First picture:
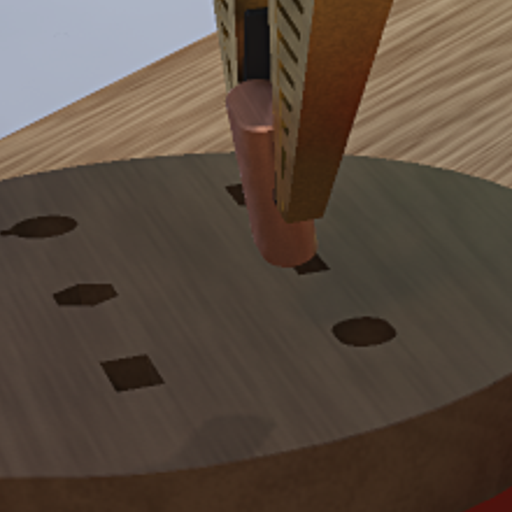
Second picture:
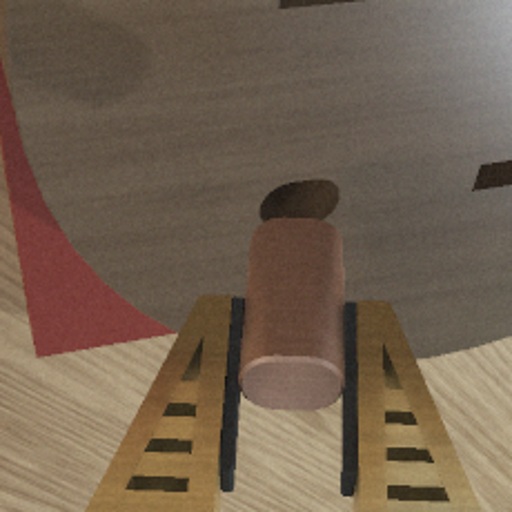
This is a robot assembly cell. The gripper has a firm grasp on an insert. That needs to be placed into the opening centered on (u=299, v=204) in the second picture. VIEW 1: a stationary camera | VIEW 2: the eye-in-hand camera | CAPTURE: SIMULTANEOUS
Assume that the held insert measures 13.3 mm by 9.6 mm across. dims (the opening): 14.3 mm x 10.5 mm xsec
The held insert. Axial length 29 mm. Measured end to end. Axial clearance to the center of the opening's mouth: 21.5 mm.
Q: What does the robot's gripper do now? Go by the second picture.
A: Swing the insert's back end 15° right and 15° away from the camera, pivoting on its tip. Roll it 3° clockwise, as seen from its back end. Move the insert 3 mm right and 17 mm away from the camera. Then slide it straight in.
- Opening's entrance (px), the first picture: (363, 331)
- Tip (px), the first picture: (285, 243)
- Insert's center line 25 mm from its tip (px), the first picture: (262, 123)
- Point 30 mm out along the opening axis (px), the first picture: (346, 165)
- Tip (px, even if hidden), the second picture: (296, 243)
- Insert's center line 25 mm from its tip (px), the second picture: (292, 364)
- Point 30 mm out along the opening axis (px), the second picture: (360, 339)
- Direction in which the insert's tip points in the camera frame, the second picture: [0.03, -0.73, 0.68]
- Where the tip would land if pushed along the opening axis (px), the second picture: (254, 145)
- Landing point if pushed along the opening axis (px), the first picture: (299, 363)
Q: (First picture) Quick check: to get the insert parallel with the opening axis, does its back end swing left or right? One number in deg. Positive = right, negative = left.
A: 3
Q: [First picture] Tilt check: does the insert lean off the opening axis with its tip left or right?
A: Right
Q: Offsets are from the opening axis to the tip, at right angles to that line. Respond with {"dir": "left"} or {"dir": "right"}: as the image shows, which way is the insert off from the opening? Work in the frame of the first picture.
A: {"dir": "left"}
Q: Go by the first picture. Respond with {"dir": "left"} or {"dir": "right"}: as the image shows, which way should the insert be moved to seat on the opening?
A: {"dir": "right"}
